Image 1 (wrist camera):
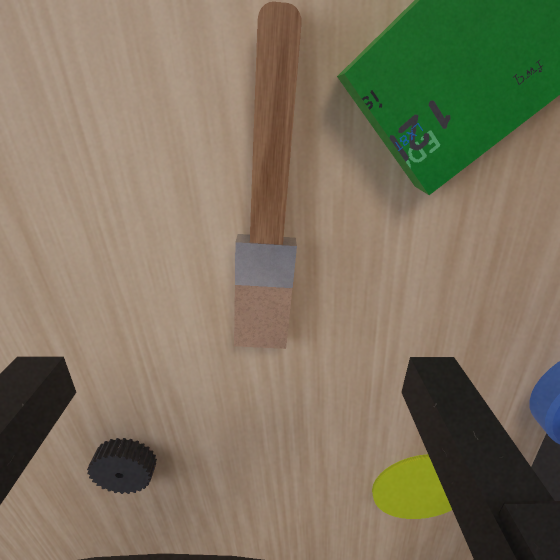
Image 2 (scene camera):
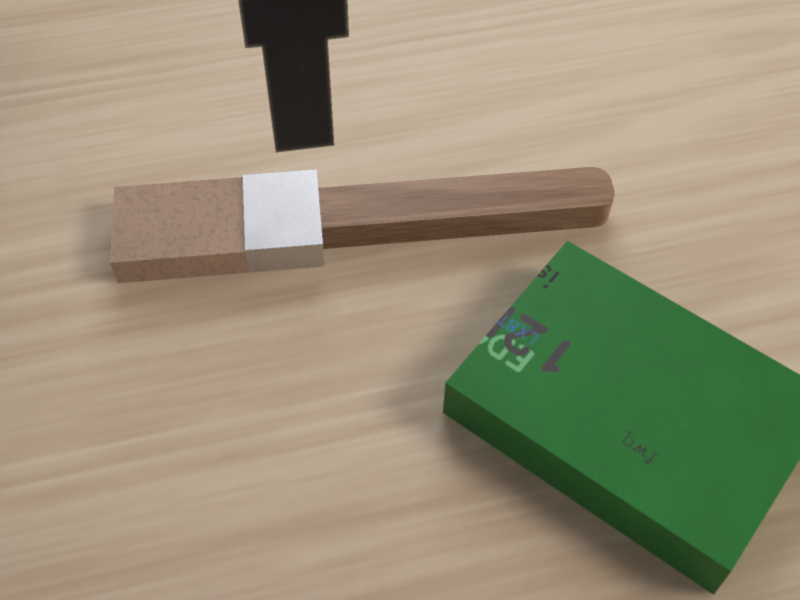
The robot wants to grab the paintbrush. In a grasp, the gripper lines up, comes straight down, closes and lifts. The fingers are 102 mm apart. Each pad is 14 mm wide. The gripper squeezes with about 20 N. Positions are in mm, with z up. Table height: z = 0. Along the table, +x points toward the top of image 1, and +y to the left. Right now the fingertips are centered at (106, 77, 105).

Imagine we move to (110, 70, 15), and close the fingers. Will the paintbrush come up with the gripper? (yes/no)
no

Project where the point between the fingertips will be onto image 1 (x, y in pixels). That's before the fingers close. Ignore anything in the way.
(266, 249)

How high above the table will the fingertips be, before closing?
15 mm
